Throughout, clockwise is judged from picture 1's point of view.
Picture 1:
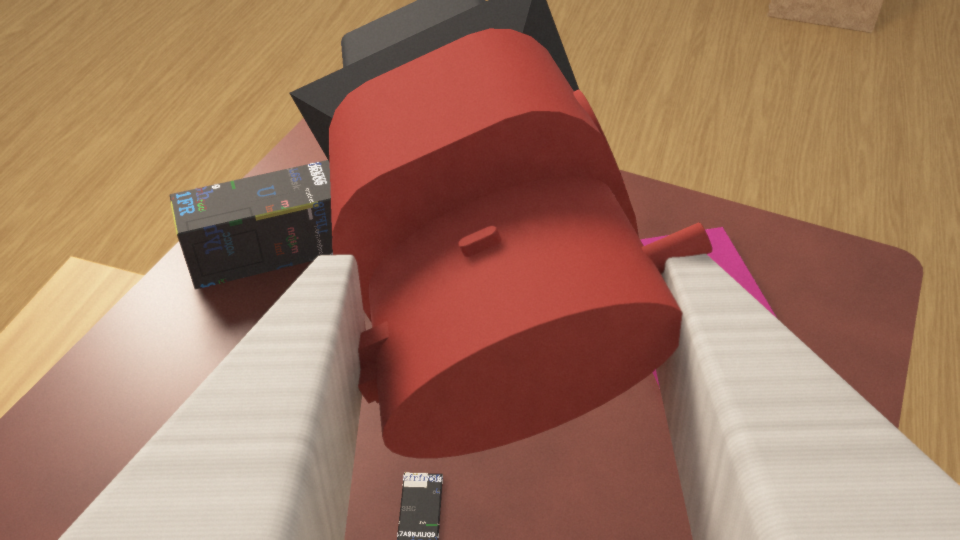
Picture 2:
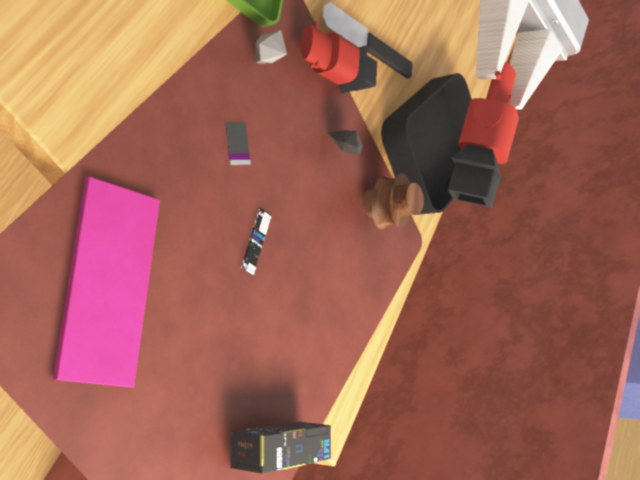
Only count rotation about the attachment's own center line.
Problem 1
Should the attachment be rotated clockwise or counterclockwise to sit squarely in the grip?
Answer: clockwise
